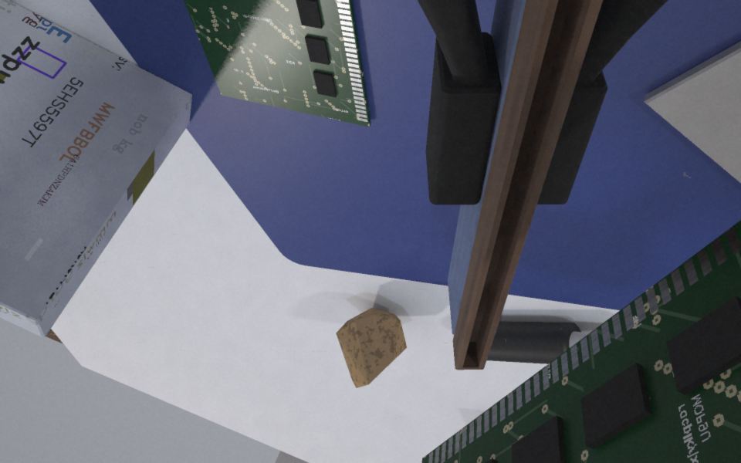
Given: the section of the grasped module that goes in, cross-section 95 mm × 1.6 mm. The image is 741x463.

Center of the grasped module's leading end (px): (622, 313)
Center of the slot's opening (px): (508, 234)
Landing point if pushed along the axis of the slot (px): (595, 205)

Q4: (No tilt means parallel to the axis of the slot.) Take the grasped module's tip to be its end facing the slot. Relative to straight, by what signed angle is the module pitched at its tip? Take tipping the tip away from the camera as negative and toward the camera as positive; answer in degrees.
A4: -14.1°

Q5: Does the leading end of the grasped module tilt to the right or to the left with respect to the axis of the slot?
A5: Right

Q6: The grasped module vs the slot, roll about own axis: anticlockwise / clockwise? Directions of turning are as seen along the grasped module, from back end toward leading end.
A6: Clockwise

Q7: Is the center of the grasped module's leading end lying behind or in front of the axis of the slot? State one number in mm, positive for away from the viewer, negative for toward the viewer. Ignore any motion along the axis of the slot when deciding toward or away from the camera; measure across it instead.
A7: -3

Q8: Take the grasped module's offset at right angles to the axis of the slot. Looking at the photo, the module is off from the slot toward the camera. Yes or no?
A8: Yes
